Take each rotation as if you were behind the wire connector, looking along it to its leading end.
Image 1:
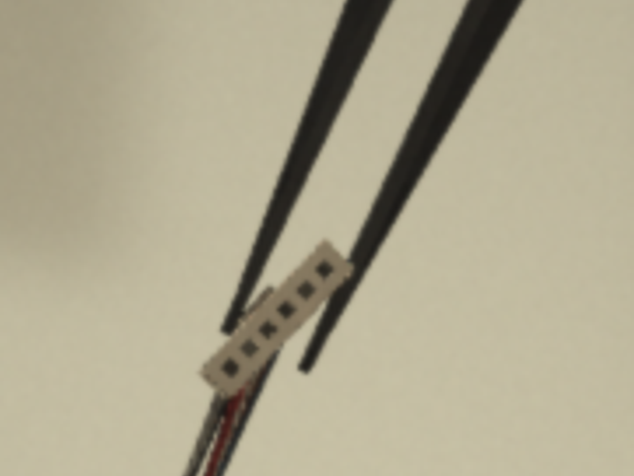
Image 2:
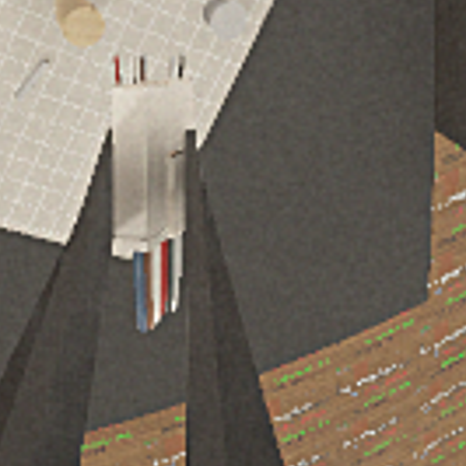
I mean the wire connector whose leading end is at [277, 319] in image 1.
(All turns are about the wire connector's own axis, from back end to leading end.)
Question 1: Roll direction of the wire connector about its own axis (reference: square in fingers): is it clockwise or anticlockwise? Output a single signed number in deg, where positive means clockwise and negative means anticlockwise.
-18.5
